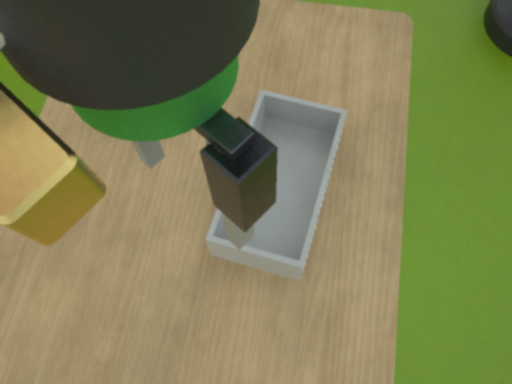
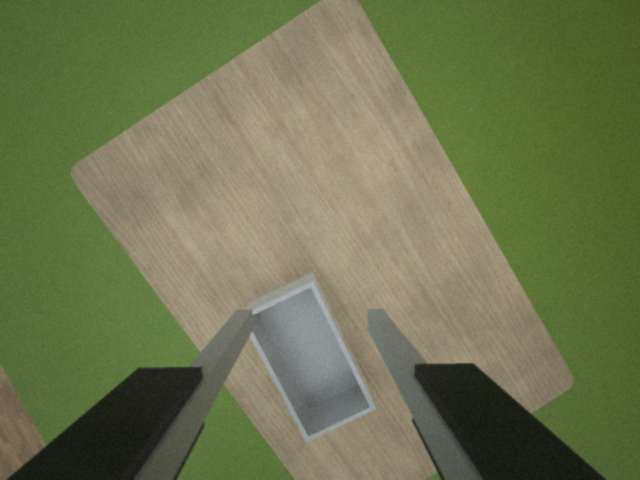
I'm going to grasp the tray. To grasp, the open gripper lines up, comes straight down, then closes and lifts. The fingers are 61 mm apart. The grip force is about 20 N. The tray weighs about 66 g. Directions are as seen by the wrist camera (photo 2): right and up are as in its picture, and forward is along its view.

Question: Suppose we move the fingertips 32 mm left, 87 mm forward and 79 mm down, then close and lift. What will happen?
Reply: It's held firmly, and lifts cleanly.

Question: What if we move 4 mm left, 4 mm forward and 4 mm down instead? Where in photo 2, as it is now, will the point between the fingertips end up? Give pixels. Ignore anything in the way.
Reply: [303, 323]

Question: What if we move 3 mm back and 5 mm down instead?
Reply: [310, 330]

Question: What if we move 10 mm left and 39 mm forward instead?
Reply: [299, 300]

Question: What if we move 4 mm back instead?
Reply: [310, 321]
